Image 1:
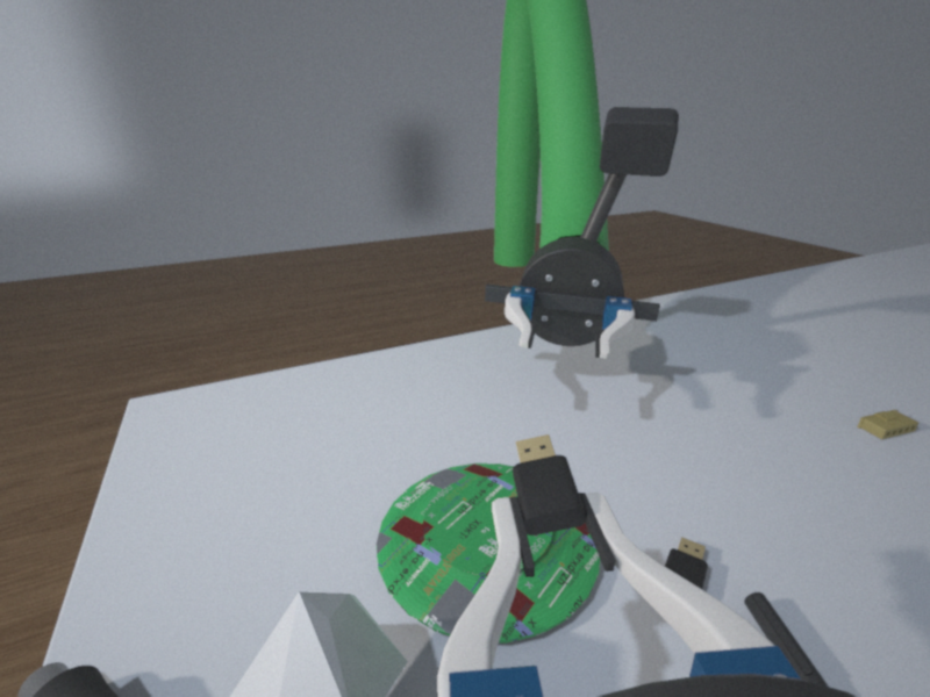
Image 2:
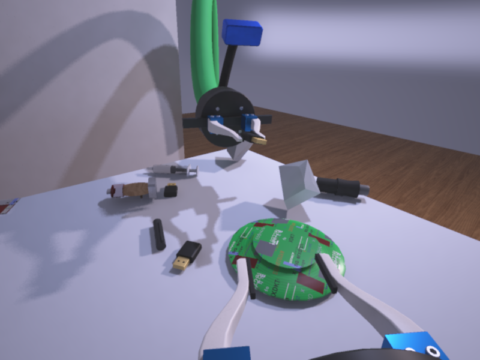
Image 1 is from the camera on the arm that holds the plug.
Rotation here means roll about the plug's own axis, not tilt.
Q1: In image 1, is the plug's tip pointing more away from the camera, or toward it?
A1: away

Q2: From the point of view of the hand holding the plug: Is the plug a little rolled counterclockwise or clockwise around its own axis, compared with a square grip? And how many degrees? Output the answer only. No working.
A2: counterclockwise, 12 degrees

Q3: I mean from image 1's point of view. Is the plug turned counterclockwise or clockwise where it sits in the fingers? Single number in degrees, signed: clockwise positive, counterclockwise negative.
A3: -12
